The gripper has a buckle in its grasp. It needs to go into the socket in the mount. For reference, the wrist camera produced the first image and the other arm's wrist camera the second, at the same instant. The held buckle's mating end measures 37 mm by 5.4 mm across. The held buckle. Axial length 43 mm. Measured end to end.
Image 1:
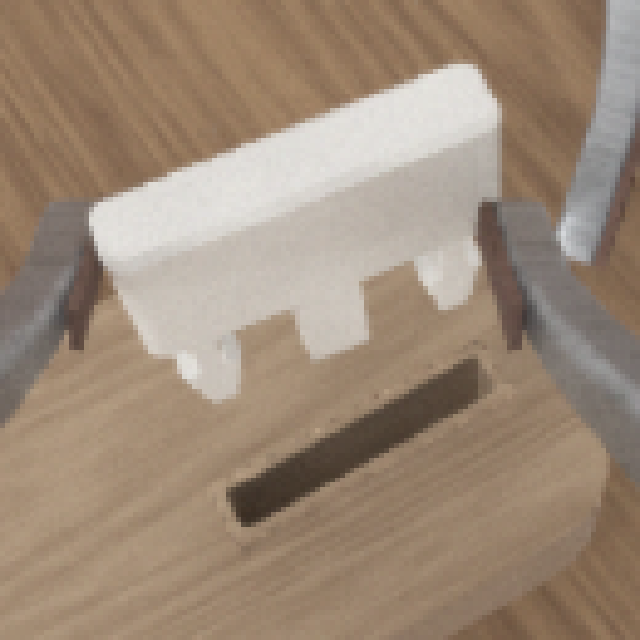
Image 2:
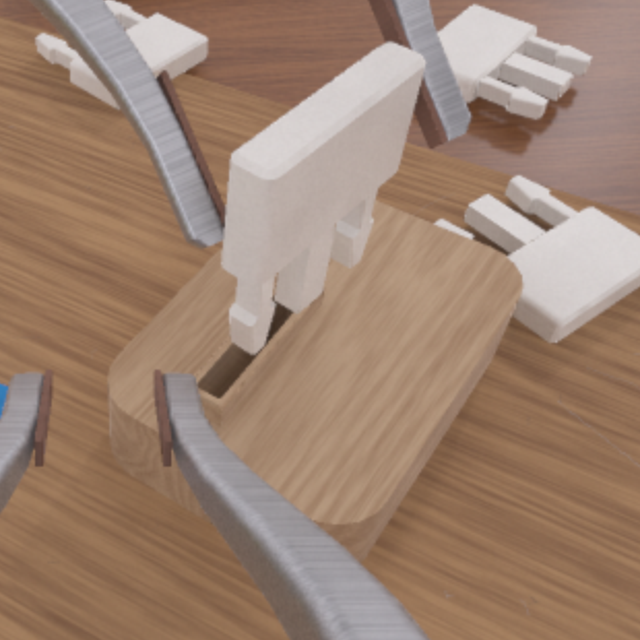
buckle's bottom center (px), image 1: (333, 333)
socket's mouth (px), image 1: (361, 441)
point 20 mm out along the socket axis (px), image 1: (349, 386)
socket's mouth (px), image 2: (257, 334)
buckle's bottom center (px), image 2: (297, 298)
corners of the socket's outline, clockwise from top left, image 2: (291, 275), (315, 287), (220, 399), (194, 386)
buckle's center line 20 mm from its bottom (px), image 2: (313, 215)
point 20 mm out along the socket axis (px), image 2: (267, 263)
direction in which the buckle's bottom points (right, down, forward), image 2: [0.03, 0.64, 0.77]
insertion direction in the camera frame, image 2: [0.03, 0.64, 0.77]
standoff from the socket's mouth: 17 mm
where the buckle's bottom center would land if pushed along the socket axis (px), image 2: (286, 357)
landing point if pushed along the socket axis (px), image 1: (345, 383)
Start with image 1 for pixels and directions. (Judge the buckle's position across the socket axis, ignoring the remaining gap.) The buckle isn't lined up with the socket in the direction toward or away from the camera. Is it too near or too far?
Too far
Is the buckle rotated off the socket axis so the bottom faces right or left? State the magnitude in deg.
0°
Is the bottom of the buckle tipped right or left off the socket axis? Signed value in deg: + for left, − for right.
0
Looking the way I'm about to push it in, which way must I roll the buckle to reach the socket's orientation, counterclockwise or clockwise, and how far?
Counterclockwise, 7°.
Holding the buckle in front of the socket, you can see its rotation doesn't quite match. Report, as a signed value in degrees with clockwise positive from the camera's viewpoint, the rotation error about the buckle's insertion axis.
+7 degrees
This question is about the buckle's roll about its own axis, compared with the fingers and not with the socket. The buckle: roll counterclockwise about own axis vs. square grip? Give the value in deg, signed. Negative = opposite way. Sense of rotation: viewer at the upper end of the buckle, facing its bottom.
+21
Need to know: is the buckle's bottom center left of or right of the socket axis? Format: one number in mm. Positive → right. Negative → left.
0
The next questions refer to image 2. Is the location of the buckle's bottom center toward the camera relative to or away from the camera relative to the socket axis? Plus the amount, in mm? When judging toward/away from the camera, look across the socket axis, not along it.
5 mm toward
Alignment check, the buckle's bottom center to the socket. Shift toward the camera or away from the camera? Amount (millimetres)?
5 mm away
